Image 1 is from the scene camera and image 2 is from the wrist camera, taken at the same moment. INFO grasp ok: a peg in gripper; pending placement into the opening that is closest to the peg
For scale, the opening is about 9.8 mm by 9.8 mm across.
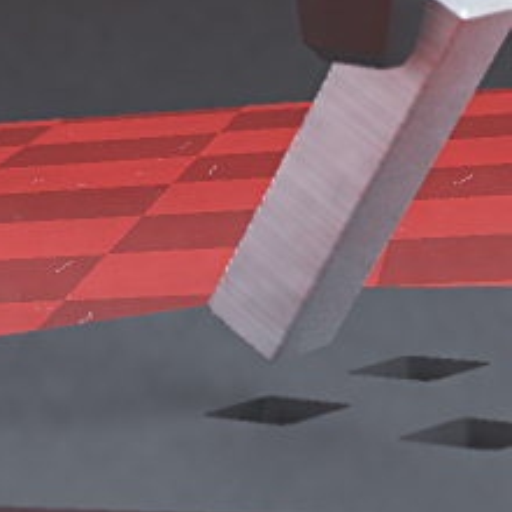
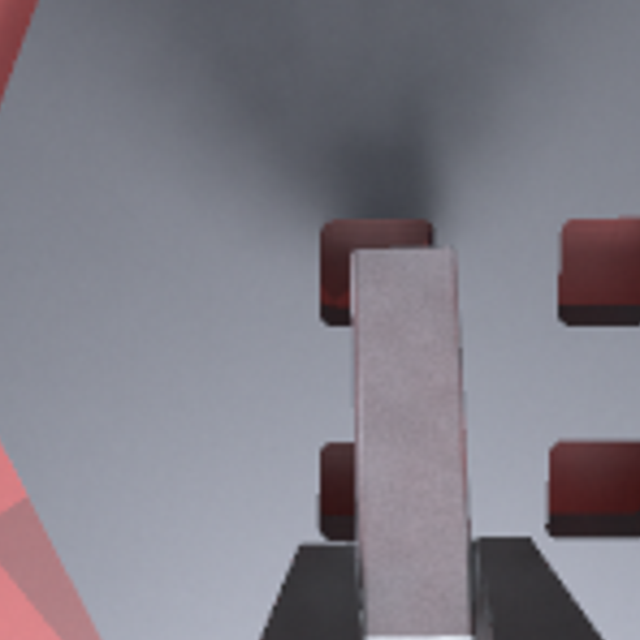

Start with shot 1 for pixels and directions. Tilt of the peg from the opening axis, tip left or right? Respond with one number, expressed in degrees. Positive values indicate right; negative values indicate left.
-26
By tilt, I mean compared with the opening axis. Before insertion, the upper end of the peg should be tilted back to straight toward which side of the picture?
Left
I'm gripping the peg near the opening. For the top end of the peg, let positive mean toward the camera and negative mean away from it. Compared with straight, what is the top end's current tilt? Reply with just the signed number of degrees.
24
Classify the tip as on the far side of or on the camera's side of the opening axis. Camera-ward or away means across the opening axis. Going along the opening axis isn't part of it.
far side
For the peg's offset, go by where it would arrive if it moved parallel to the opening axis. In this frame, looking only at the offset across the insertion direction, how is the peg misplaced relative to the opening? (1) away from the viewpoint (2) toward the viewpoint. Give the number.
1
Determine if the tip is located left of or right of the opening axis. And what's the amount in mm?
left, 0.6 mm
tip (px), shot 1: (266, 328)
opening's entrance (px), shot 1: (276, 410)
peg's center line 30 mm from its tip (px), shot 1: (418, 51)
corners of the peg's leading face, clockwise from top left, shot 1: (209, 310), (262, 294), (322, 345), (270, 362)
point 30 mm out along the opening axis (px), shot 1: (261, 76)
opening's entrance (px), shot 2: (376, 273)
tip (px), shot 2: (402, 275)
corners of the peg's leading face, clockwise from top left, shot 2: (357, 248), (450, 246), (447, 301), (357, 303)
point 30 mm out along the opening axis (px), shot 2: (396, 400)
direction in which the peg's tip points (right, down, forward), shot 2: [0.00, -0.87, 0.49]
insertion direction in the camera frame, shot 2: [-0.01, -0.44, 0.90]
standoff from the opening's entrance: 7.1 mm
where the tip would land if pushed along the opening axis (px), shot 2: (398, 249)
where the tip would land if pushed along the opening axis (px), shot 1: (269, 404)
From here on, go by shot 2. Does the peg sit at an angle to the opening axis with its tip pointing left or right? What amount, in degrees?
right, 6 deg
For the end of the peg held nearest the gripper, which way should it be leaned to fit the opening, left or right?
right
